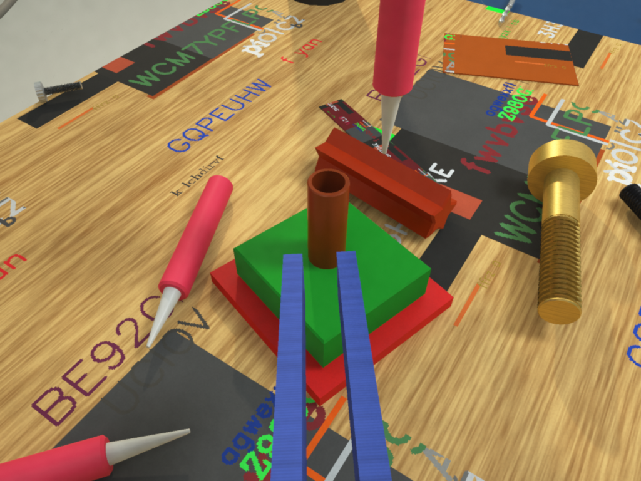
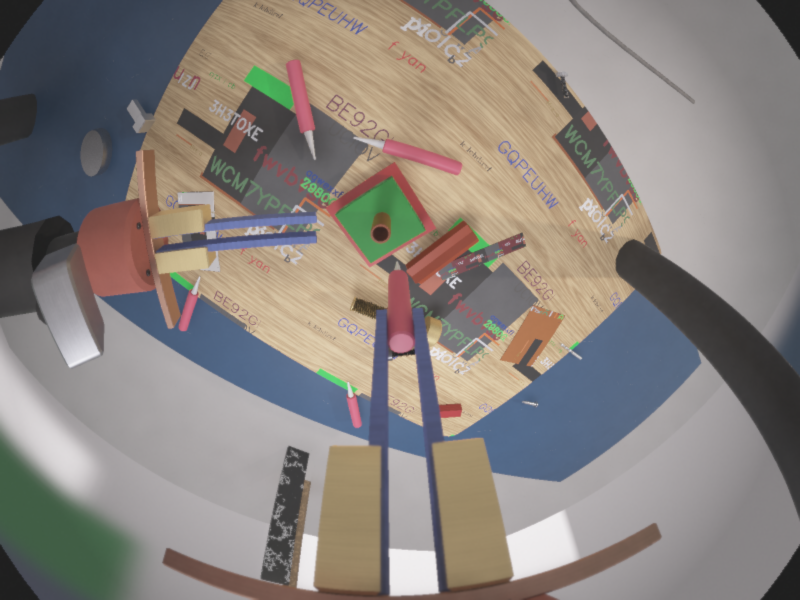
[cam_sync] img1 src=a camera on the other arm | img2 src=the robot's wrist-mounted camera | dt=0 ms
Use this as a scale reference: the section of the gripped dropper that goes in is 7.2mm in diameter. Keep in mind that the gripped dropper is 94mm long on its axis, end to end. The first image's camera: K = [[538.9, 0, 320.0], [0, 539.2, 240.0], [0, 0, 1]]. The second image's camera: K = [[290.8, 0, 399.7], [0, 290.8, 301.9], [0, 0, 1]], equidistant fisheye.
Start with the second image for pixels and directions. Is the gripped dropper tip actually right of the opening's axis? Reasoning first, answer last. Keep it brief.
Tip at (397, 262), opening at (380, 234)
Gap along the axis ≈ 1.3 mm
Pushed straight in, it lands at (397, 261)
Its miss has a component of 17.2 px right
Scale that way ≈ 1.38 px/mm
Offset = 17.2 / 1.38 = 12.5 mm
Answer: yes
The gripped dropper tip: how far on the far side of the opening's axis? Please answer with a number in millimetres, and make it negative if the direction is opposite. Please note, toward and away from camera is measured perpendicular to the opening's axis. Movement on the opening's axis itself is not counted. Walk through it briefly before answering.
The second image: tip at (397, 262), opening at (380, 234)
The first image: tip at (384, 152), opening at (328, 181)
Let g be the gap along the axis, d the offset away from the second image's camera, and s the offset to the right in the second image
s ≈ 12.5 mm
In the second image it looks 19.5 mm out along the axis: 0.3 g + 0.95 d - 0.1 s = 19.5
In the first image it looks 10.8 mm out along the axis: 0.76 g + 0.08 d + 0.65 s = 10.8
Solving: g = 1.3 mm, d = 21.4 mm
Answer: 21.4
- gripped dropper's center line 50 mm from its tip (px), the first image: (400, 15)
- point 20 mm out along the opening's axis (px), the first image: (329, 133)
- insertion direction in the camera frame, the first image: [-0.01, 0.68, 0.73]
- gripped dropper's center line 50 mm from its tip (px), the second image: (398, 295)
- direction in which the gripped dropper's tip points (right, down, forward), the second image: [-0.03, -0.51, 0.86]
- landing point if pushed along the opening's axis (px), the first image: (383, 155)
